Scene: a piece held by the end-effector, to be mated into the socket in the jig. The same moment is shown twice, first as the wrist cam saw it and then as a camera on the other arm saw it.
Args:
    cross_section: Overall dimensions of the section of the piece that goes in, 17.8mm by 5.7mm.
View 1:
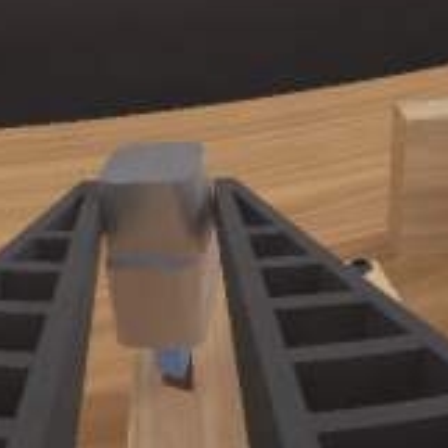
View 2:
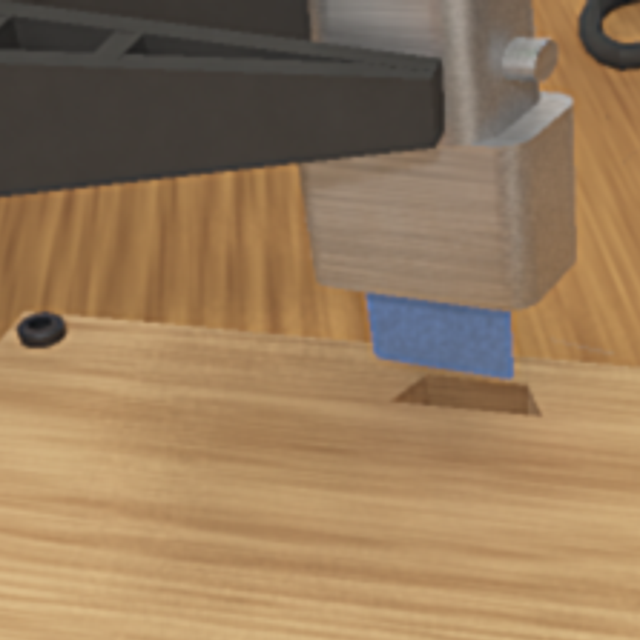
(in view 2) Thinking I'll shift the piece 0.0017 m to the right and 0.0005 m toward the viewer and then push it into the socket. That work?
Not yet. Tilt the piece's top 6 degrees toward the viewer, pivoting on its bottom. Turn it 12 degrees anticlockwise, as seen from its top. Then make that move, and guide it straight in.
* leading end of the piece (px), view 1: [177, 353]
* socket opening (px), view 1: [177, 367]
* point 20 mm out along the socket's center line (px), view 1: [177, 283]
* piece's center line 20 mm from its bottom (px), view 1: [166, 269]
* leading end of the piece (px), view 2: [453, 358]
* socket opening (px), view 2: [470, 394]
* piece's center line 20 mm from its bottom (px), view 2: [438, 186]
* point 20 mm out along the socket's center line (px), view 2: [462, 237]
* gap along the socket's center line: 0.0047 m
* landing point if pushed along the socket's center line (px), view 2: [456, 392]
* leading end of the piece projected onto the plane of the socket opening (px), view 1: [177, 372]
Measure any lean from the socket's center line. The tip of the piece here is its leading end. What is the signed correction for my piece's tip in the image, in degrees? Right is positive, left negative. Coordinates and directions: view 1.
-6°
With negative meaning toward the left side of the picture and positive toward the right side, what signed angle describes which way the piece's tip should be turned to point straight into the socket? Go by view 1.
-6°
